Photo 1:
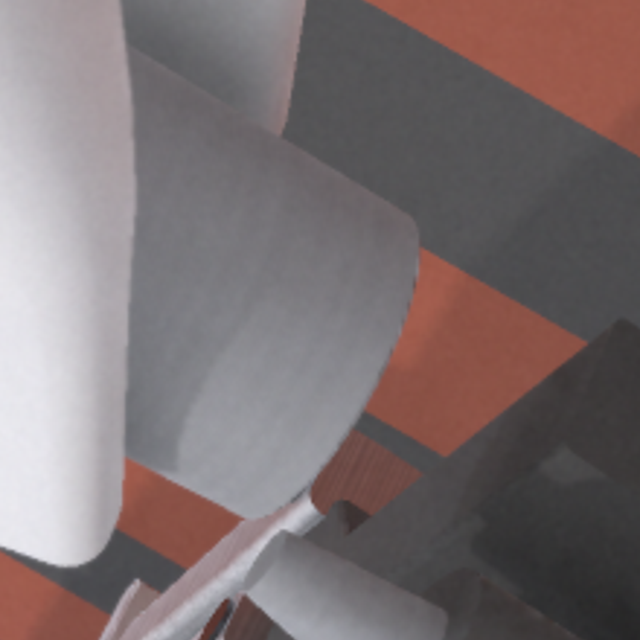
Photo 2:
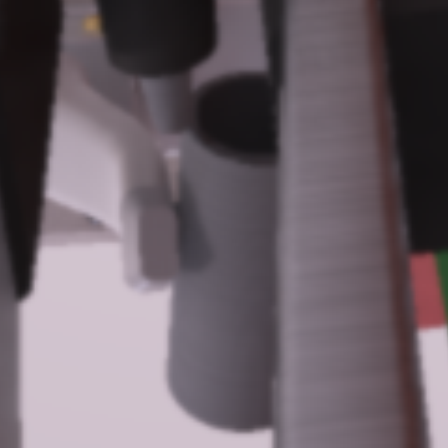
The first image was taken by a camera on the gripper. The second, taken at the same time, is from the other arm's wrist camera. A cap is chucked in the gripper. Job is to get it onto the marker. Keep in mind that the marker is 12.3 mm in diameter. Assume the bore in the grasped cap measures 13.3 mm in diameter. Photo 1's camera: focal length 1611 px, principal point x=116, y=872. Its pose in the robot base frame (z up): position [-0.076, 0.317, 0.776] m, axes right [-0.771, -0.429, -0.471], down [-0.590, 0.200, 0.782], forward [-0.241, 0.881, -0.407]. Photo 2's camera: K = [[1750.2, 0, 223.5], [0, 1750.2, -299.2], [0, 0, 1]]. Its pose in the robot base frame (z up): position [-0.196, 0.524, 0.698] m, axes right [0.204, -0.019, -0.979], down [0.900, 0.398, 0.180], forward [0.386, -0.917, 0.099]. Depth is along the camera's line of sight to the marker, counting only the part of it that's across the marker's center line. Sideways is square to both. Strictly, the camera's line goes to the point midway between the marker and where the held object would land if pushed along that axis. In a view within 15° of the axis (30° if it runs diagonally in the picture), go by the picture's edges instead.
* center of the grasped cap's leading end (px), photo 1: x=324, y=371
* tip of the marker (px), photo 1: x=264, y=560
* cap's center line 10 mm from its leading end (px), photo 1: x=148, y=273
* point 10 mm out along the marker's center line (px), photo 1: x=97, y=446
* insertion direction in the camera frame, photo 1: [0.83, 0.50, 0.25]
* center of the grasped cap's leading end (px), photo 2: x=260, y=114
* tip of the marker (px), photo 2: x=173, y=124
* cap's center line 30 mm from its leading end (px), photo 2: x=241, y=344
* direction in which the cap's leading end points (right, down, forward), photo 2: [0.06, -0.92, -0.38]
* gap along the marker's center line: 2.5 mm
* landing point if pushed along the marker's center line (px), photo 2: x=257, y=94
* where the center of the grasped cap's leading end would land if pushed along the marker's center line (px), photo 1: x=364, y=400
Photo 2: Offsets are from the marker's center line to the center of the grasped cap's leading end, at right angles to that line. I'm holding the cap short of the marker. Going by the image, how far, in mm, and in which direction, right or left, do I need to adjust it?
8.7 mm, left
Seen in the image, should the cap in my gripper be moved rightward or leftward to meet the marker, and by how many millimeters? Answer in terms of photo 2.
Leftward, 8.7 mm
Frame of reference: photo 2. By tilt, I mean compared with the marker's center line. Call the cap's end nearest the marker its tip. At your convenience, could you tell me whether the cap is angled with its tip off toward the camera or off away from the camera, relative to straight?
Toward
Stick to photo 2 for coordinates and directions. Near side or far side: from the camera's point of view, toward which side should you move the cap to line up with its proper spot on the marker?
Near side
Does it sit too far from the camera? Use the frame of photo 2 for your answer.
Yes.
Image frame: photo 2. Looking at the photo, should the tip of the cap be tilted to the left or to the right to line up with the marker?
To the left.
